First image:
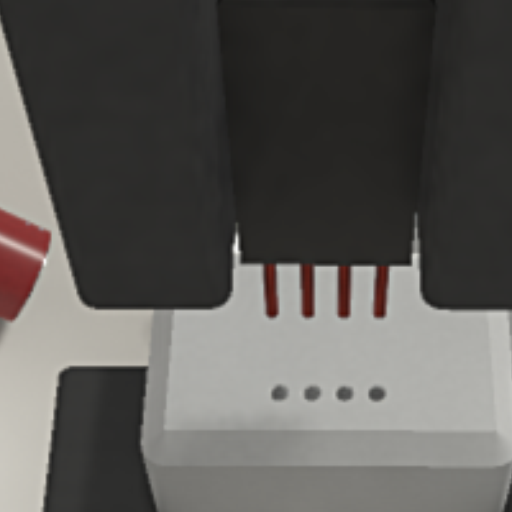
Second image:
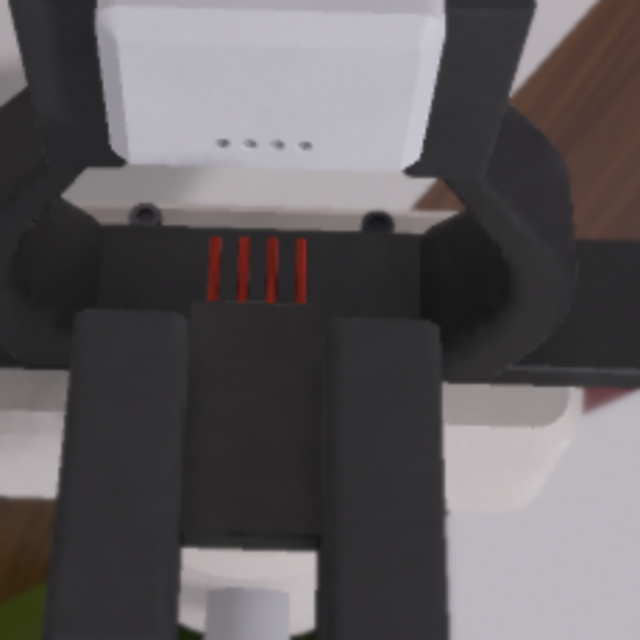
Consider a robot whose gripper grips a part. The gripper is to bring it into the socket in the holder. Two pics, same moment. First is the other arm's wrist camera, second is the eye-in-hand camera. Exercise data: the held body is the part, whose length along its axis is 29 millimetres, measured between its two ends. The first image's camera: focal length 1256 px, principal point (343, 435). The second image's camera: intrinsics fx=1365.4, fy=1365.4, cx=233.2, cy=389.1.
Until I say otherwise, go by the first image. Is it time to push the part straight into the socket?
Yes. It's lined up and straight, so guide it straight in.
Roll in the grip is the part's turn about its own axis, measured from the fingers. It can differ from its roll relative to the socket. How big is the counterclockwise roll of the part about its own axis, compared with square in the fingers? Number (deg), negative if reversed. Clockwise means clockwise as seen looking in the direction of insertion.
0
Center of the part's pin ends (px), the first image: (325, 313)
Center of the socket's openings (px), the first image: (327, 393)
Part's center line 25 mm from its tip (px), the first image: (326, 36)
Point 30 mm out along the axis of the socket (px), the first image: (327, 111)
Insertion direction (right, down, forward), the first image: [-0.01, 0.51, 0.86]
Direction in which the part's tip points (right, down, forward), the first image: [-0.01, 0.51, 0.86]
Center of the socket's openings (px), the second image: (263, 145)
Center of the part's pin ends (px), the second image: (258, 240)
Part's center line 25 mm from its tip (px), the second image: (251, 500)
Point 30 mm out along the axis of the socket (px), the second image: (253, 439)
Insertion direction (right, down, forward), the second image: [0.04, -0.89, 0.46]
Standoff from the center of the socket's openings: 1.05 cm
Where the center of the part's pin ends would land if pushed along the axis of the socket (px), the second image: (261, 145)
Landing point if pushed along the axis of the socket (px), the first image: (326, 392)
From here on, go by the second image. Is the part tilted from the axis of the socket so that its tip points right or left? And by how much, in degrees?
0°
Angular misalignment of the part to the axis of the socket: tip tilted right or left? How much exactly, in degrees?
0°
